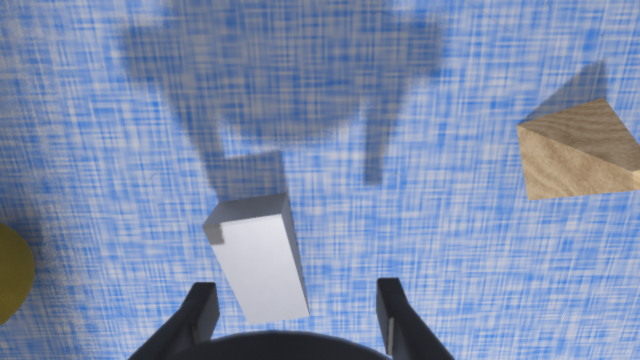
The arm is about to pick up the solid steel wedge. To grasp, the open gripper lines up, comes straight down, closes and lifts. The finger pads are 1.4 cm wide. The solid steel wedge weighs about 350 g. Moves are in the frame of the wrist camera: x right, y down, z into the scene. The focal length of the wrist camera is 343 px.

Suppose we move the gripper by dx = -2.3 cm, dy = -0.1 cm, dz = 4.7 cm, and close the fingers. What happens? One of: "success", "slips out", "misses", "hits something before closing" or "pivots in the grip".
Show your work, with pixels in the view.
Open fingertips: (202, 267) and (320, 264)
Their height above the table: 0.4 cm
Way in: clear.
The fingers overlap it by 1.5 cm from their tips.
Width at the pads: 3.7 cm
Once gripped, the pads press on it about 5° from head-on.
Weight: about 350 g
Center of mass: (260, 253), 1.1 cm horizontally from the middle of where it's gripped
The pads can hold that.
Answer: success

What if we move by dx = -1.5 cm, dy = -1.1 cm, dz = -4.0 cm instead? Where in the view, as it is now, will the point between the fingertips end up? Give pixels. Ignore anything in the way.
(236, 306)

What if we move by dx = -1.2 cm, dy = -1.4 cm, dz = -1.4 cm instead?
(261, 271)

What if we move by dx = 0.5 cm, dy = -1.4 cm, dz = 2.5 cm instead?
(311, 249)

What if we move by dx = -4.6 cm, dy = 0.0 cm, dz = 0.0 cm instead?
(185, 297)

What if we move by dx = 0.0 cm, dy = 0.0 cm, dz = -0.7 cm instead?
(296, 302)
